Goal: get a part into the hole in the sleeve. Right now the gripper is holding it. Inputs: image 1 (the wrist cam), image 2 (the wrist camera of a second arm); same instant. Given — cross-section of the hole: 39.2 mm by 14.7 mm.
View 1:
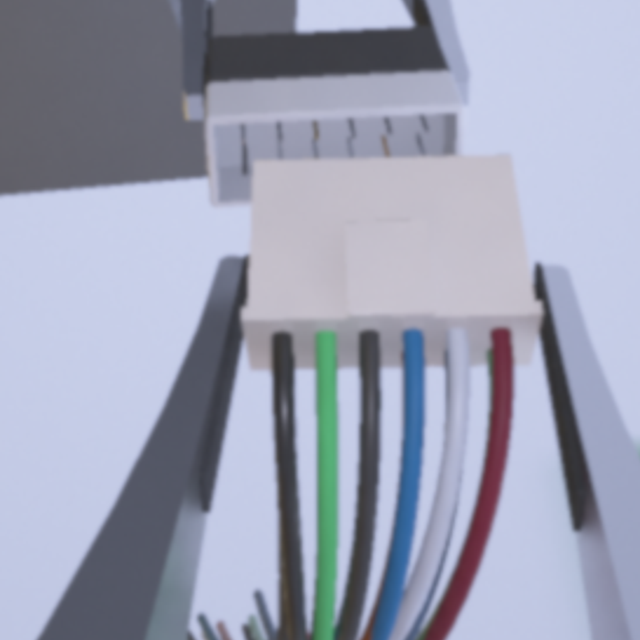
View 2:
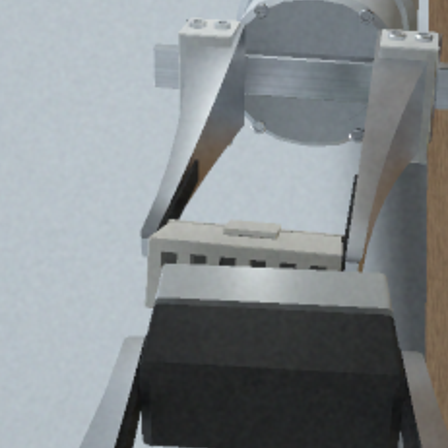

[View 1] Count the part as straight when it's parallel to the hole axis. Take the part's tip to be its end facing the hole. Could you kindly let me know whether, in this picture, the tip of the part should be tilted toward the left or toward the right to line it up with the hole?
The tip should be tilted toward the left.

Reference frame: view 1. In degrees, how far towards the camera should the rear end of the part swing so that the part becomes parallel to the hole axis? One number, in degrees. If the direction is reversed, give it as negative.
21

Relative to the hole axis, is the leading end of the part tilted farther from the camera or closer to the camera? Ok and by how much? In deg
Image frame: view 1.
Closer, 21°

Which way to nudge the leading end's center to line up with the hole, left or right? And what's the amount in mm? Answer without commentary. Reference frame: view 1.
Left, 6.2 mm

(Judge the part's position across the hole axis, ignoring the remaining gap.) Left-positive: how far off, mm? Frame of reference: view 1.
-6.2 mm
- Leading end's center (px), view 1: (381, 183)
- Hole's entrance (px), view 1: (336, 158)
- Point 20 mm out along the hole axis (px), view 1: (348, 231)
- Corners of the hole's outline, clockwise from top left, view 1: (213, 124), (457, 112), (454, 189), (218, 202)
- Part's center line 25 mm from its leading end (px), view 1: (389, 332)
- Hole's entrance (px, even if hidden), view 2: (272, 305)
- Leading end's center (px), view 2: (241, 282)
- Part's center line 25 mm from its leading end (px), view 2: (252, 260)
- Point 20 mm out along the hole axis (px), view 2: (273, 251)
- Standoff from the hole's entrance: 7.9 mm
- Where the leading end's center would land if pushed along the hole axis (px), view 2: (239, 304)
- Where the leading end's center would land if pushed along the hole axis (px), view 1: (375, 156)

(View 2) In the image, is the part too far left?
Yes

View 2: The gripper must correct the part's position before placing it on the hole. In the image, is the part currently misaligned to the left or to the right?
To the left
